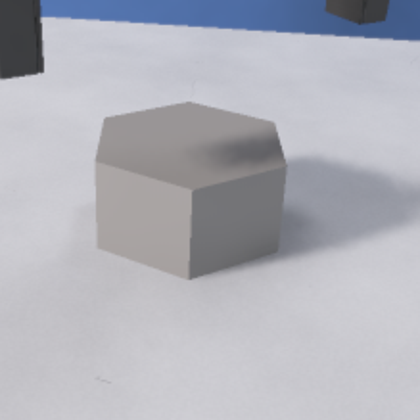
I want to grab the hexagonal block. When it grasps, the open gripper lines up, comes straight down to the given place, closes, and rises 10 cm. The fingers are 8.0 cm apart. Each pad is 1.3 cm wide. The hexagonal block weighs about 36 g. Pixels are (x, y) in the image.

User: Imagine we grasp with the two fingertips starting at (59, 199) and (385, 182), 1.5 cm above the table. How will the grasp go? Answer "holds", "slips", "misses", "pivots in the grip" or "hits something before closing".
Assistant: holds
